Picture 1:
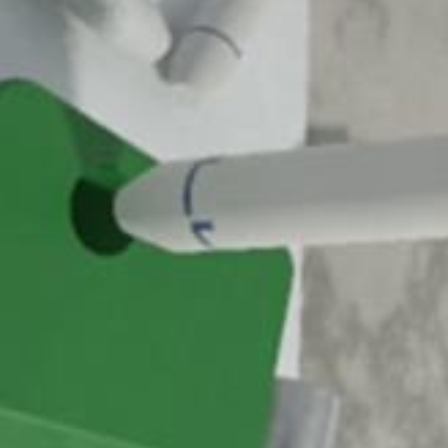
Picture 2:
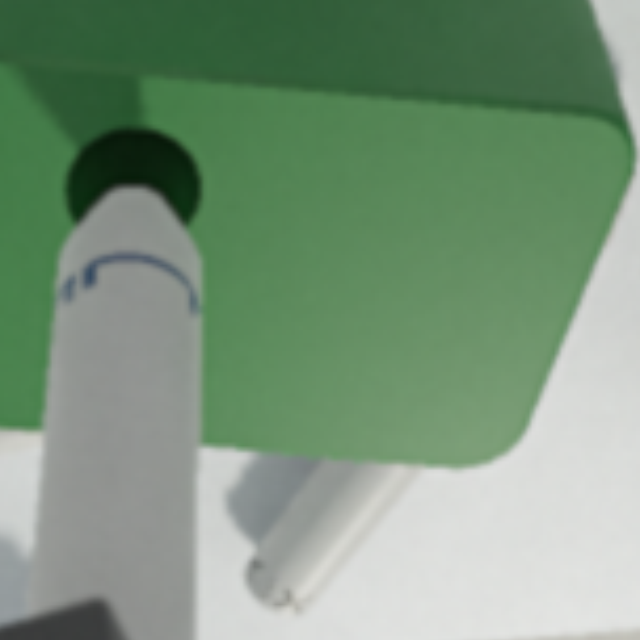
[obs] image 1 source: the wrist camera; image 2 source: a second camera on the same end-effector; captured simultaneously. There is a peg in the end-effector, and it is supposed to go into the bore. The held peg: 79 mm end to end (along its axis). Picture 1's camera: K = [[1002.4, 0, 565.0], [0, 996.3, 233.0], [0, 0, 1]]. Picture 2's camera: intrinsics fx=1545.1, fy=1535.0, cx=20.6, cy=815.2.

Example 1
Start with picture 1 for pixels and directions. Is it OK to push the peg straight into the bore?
Yes. It's lined up and straight, so guide it straight in.
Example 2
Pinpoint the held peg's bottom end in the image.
[134, 209]
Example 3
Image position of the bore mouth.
[106, 211]
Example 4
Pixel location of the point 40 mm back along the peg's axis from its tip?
[388, 190]
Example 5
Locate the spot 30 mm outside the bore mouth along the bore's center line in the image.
[288, 197]
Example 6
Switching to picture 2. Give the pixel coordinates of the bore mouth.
[133, 191]
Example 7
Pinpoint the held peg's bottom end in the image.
[131, 221]
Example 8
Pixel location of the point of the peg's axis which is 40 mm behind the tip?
[116, 527]
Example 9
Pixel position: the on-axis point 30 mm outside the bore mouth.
[126, 398]
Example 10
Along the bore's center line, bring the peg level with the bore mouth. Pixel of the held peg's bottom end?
[132, 191]
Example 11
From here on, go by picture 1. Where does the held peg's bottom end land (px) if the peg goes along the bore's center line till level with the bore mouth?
[106, 211]
